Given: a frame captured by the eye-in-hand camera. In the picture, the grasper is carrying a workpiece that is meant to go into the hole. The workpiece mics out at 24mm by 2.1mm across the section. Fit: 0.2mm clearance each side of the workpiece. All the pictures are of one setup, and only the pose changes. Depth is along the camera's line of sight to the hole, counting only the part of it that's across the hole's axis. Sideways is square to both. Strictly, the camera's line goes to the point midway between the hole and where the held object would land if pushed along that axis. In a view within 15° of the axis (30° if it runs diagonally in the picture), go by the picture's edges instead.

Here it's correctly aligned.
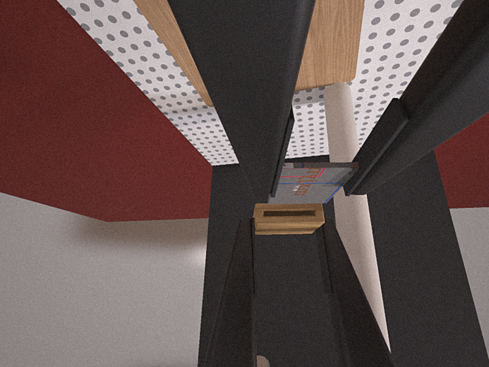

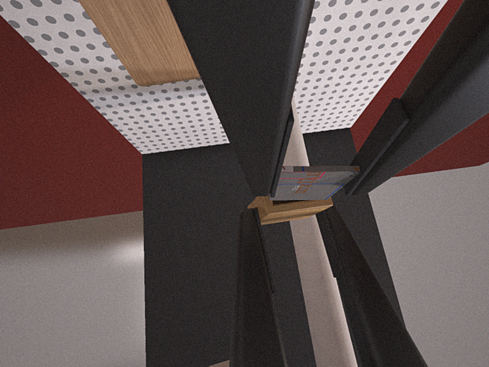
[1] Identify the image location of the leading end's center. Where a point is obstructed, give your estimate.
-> [297, 197]

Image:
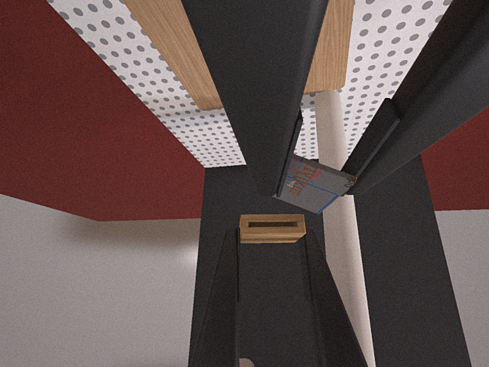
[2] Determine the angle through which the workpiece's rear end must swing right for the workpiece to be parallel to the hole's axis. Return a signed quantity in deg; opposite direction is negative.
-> -2
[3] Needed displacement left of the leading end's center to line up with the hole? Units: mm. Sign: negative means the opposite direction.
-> 3.8
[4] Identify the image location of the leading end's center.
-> [291, 201]

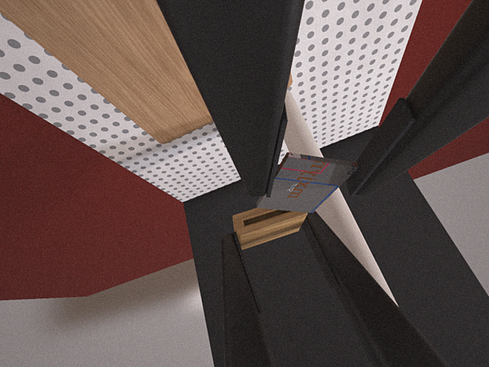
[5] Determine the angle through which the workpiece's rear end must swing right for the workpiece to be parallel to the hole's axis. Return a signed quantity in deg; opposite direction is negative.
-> -13
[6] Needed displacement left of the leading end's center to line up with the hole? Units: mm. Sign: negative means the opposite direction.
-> 5.3
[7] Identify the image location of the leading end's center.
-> [284, 208]

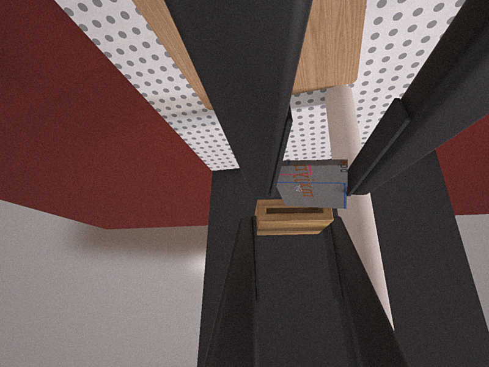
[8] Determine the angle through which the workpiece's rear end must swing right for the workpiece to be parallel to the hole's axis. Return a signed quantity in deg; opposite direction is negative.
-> 20
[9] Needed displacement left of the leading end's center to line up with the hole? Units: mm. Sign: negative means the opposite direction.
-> 6.9
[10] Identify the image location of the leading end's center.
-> [315, 205]
